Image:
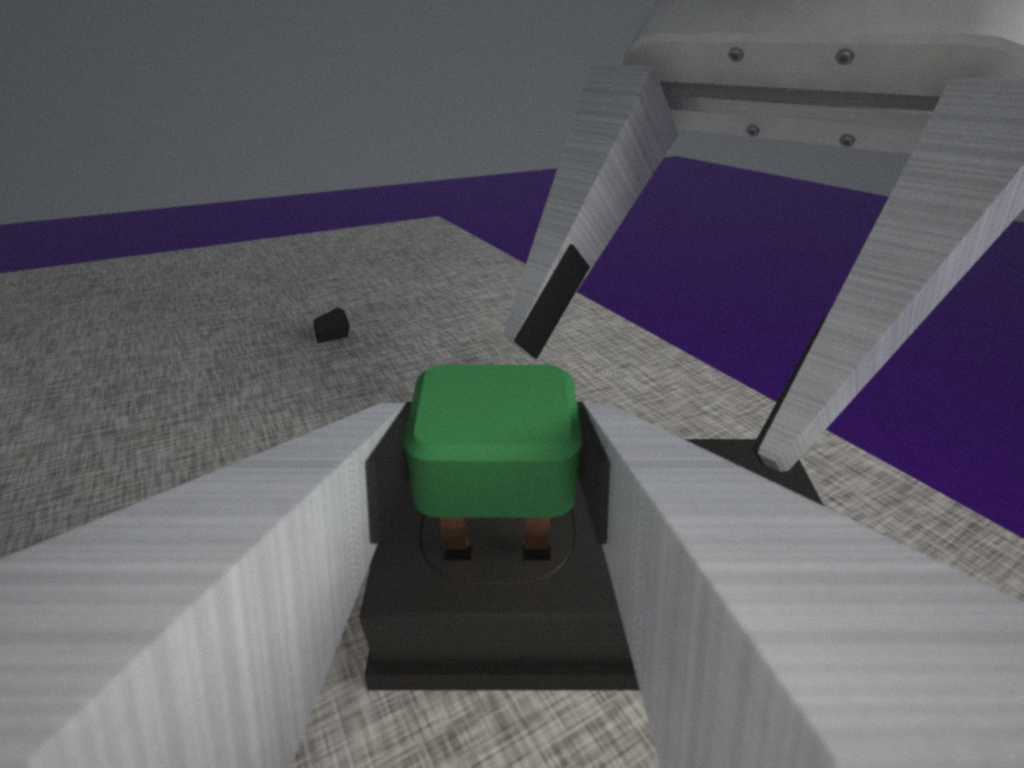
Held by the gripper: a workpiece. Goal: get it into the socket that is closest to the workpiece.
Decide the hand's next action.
It's lined up and straight, so guide it straight in.
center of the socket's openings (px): (497, 523)
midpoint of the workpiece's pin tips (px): (496, 515)
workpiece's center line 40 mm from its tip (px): (494, 413)
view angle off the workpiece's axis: 37.4 degrees
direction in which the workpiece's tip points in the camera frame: [0.00, 0.77, 0.64]
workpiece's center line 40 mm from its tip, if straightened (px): (494, 413)
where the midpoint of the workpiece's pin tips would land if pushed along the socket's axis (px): (497, 523)
